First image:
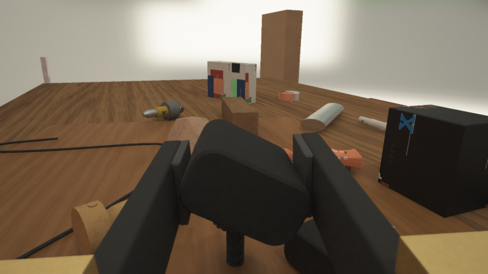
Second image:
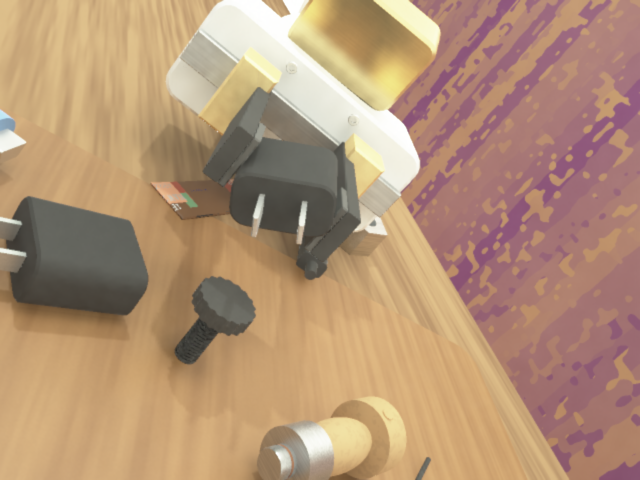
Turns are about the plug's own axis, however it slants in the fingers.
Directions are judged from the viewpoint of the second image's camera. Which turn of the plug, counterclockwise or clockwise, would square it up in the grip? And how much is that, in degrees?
clockwise, 30.1°
